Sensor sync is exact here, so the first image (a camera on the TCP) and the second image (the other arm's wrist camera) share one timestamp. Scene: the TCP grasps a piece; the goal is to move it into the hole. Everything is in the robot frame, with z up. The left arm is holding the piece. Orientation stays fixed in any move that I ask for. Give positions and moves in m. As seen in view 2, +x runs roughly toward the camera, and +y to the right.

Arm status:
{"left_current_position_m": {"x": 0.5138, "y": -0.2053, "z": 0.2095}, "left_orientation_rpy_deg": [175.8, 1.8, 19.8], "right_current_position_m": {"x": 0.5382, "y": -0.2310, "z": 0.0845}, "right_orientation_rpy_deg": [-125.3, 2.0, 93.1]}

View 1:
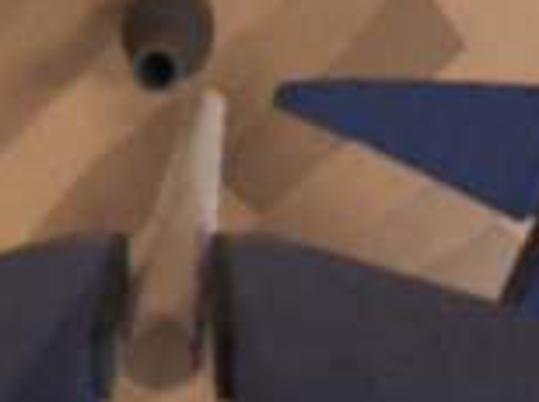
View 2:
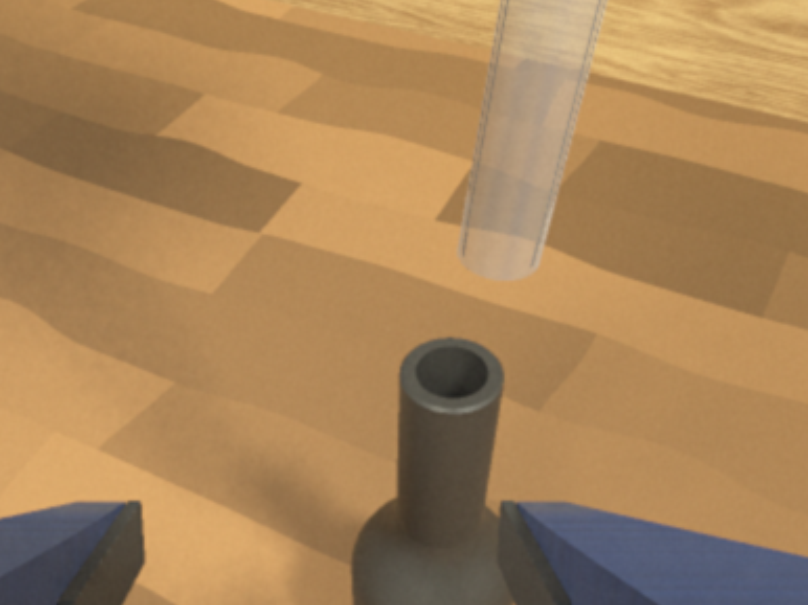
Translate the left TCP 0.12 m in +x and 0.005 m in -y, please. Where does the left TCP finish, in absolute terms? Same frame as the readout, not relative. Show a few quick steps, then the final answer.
Now at {"x": 0.5138, "y": -0.2053, "z": 0.2095}
Move by {"x": 0.1200, "y": -0.0050, "z": 0.0000}
x: 0.5138 + 0.1200 = 0.6338
y: -0.2053 - 0.0050 = -0.2103
z: 0.2095 + 0.0000 = 0.2095
Answer: {"x": 0.6338, "y": -0.2103, "z": 0.2095}

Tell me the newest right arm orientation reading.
[-125.3, 2.0, 93.1]
